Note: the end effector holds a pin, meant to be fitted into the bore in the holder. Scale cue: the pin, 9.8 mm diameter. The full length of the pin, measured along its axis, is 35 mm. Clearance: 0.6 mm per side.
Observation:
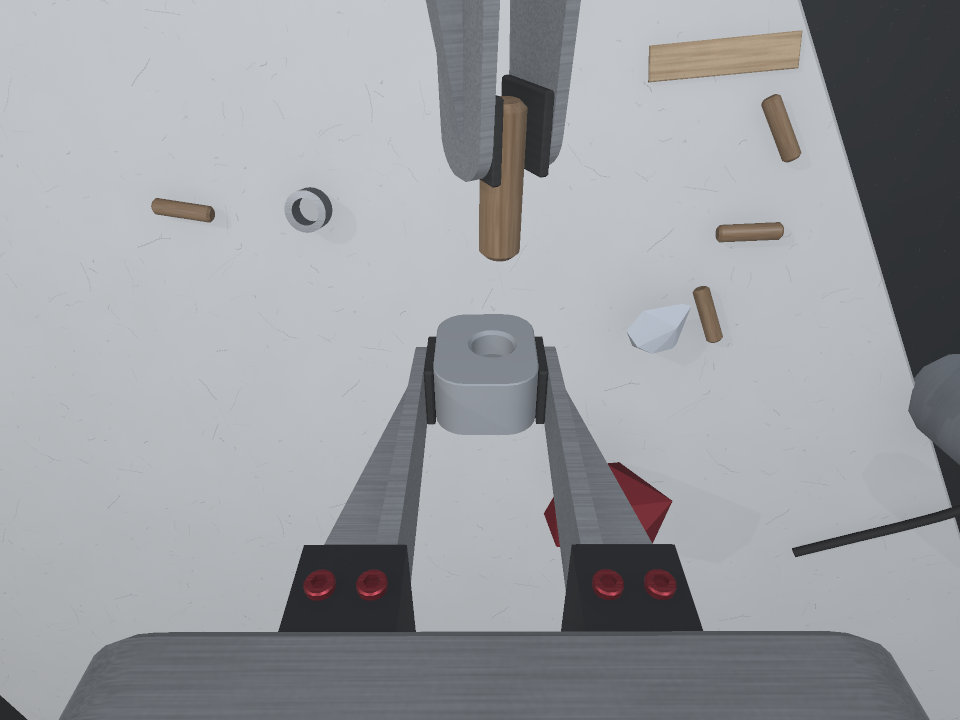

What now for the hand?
Shift the pin 0.0013 m to the left and 0.0014 m nearer to the camera. Then slide it straight in.
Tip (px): (499, 254)
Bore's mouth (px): (492, 343)
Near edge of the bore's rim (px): (492, 355)
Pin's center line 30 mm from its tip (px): (503, 125)
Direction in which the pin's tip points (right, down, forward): [-0.01, 0.80, 0.60]
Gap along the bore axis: 0.0246 m
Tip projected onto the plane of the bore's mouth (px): (497, 340)
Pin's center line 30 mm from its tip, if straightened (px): (501, 124)
